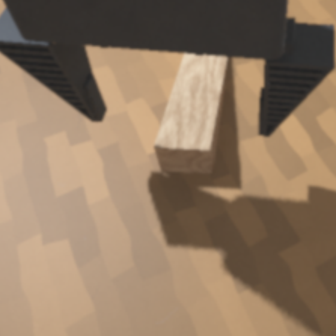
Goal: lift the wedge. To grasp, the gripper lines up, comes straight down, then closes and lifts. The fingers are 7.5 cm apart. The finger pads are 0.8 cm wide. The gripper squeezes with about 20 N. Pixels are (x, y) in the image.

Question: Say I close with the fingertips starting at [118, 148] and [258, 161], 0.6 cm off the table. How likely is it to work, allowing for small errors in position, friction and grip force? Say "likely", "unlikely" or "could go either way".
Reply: likely
